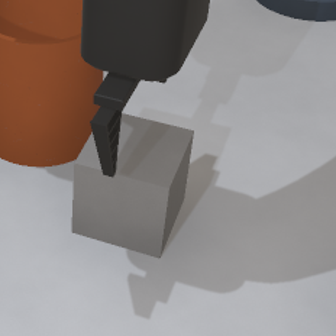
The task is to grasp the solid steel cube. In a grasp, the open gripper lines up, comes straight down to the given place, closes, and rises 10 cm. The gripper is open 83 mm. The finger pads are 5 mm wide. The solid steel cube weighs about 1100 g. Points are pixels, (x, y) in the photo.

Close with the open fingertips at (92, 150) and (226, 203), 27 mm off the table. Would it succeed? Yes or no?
Yes
